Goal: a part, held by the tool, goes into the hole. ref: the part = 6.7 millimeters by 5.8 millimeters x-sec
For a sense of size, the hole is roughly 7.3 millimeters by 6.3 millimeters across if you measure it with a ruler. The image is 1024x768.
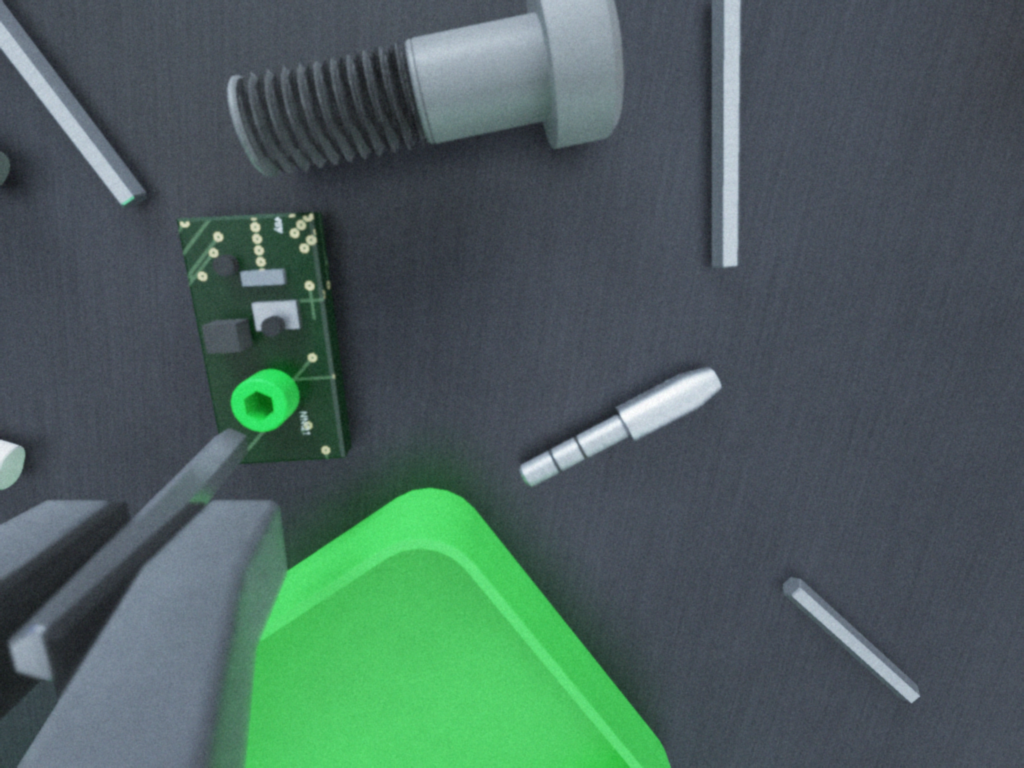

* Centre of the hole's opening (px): (259,406)
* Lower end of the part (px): (232,443)
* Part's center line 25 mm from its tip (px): (180,501)
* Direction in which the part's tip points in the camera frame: [-0.13, -0.26, 0.96]
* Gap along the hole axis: 19.2 mm
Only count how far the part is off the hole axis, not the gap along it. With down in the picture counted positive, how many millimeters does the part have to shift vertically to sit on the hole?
-1.5 mm
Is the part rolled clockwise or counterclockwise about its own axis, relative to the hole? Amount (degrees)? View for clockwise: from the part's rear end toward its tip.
2.7 degrees clockwise
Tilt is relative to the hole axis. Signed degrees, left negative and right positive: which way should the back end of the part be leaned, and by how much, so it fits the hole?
-5.1°
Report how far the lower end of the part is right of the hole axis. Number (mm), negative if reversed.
1.7
